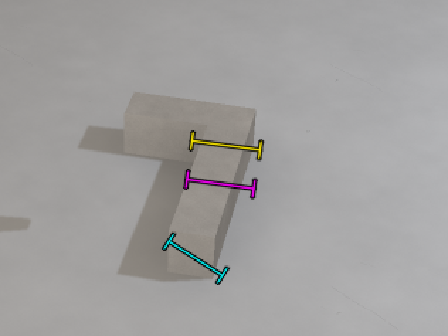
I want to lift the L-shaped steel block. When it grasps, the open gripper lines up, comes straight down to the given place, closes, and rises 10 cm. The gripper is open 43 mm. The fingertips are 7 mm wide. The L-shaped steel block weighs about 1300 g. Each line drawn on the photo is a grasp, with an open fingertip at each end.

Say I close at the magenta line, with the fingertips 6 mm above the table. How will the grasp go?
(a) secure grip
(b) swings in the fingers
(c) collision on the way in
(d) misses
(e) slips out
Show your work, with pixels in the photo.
Open fingertips: (187, 179) and (253, 188)
Way in: clear.
The fingers overlap it by 25 mm from their tips.
Width at the pads: 26 mm
Once gripped, the pads press on it head-on.
Weight: about 1300 g
Center of mass: (201, 168), 11 mm horizontally from the middle of where it's gripped
The pads can hold that.
Answer: a
